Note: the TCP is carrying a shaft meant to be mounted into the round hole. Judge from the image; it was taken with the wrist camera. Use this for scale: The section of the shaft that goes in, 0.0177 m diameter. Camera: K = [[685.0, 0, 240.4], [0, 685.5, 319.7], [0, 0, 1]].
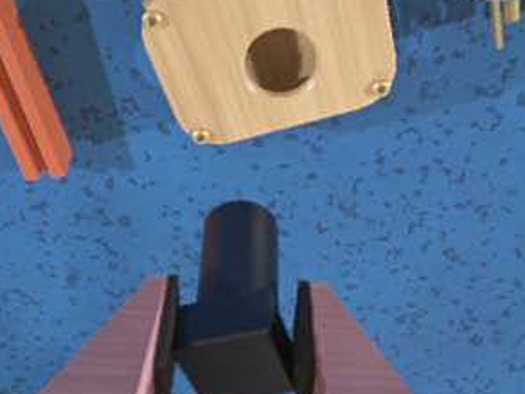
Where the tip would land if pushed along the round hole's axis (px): [247, 82]

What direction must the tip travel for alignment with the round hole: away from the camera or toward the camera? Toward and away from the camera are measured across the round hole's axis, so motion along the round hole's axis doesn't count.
Toward

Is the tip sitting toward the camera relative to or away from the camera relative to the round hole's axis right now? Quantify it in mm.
5.4 mm away
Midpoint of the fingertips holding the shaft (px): [237, 305]
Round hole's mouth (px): [280, 65]
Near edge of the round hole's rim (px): [281, 29]
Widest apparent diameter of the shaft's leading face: 75 px
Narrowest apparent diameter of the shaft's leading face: 57 px
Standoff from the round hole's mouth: 67.5 mm
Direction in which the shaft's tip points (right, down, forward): [0.03, -0.74, 0.67]

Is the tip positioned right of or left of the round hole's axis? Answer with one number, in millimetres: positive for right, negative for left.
-9.8

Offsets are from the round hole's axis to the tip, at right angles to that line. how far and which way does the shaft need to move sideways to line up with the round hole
9.8 mm right
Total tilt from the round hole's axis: 0.0°
